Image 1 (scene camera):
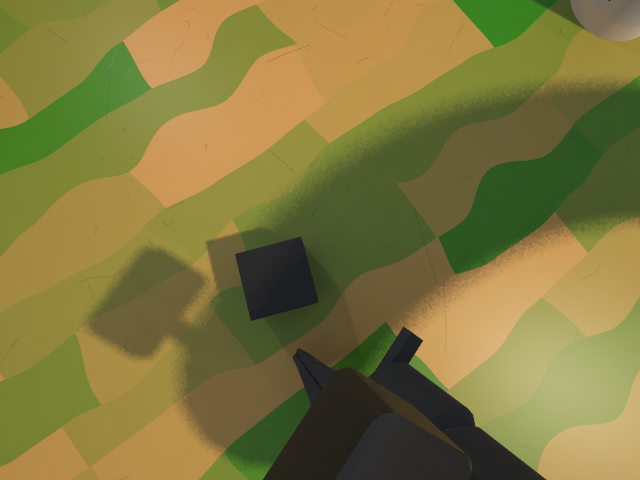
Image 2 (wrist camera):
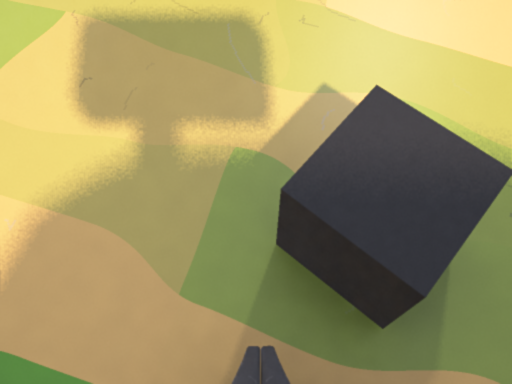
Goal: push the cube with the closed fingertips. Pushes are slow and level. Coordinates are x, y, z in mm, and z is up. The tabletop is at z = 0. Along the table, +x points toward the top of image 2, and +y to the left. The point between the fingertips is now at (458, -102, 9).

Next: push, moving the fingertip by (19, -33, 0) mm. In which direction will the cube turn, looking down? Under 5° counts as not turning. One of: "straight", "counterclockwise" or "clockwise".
counterclockwise

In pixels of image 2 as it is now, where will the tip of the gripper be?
(381, 290)

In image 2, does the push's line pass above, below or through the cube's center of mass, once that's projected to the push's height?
Below it
